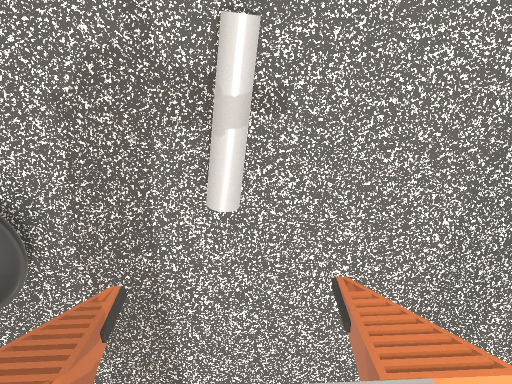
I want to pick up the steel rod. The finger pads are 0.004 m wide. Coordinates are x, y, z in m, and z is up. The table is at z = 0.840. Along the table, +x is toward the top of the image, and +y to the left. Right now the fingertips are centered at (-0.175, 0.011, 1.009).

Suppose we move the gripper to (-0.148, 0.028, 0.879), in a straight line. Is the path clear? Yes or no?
Yes

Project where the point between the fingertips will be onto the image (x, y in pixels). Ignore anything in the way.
(208, 118)

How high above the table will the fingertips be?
0.039 m
